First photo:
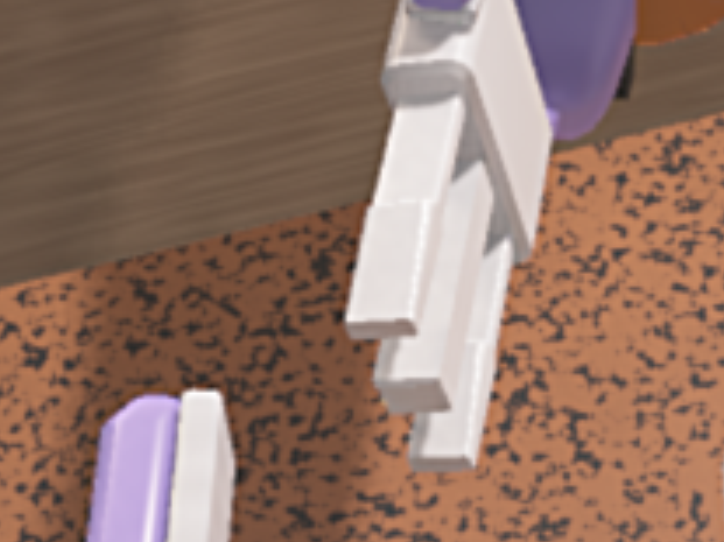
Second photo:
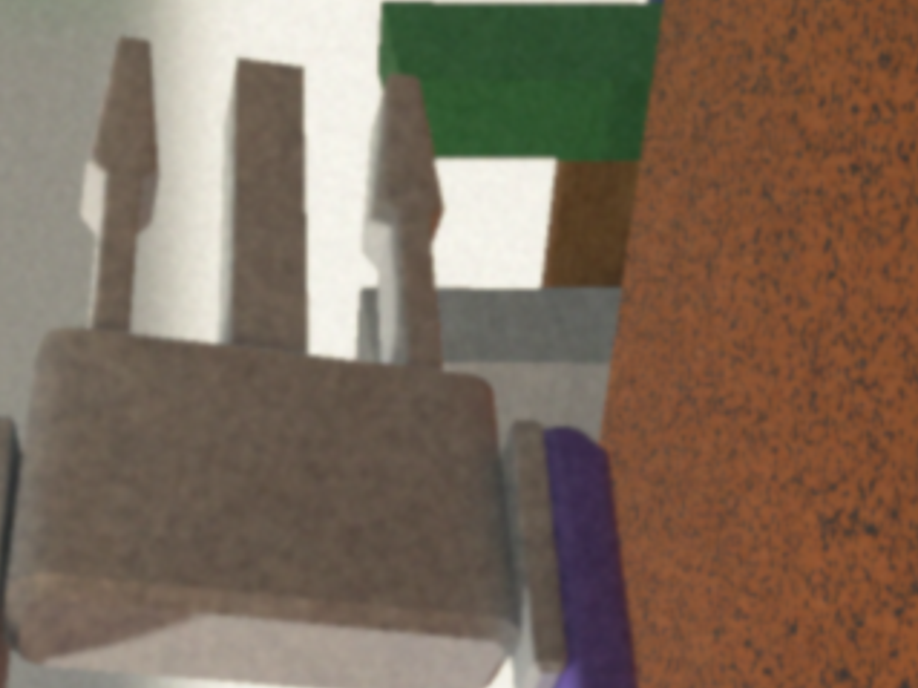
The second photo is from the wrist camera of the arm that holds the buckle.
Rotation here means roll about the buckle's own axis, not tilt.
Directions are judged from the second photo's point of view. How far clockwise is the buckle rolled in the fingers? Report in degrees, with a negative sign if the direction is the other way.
10
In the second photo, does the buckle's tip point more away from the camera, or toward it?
Away
